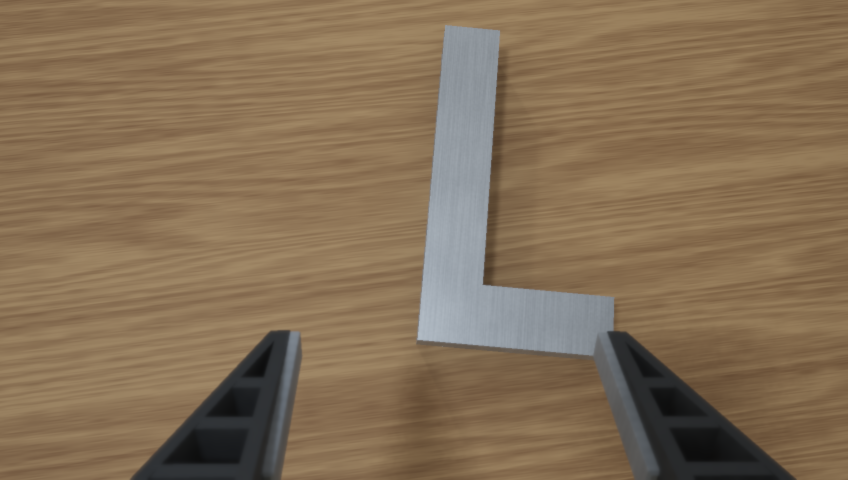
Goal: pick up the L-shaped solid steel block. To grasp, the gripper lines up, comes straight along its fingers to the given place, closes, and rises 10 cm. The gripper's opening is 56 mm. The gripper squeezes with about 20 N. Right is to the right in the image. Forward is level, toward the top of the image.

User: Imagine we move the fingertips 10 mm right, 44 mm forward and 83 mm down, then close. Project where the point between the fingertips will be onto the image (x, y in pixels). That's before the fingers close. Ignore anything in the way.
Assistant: (459, 225)

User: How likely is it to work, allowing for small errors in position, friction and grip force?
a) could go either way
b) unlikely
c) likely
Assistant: c

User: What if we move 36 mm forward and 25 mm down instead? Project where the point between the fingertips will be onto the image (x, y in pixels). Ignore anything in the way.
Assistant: (440, 199)
